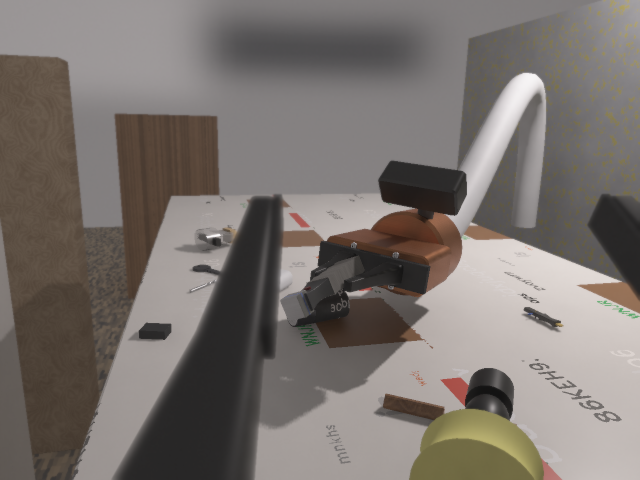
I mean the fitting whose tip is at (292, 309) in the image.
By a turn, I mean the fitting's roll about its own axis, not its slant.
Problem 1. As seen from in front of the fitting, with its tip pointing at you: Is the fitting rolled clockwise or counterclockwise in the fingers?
Counterclockwise
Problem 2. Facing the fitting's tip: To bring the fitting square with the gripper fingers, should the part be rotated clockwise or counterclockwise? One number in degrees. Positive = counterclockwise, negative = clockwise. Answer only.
-28
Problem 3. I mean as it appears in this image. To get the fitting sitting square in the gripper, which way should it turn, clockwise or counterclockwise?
Clockwise
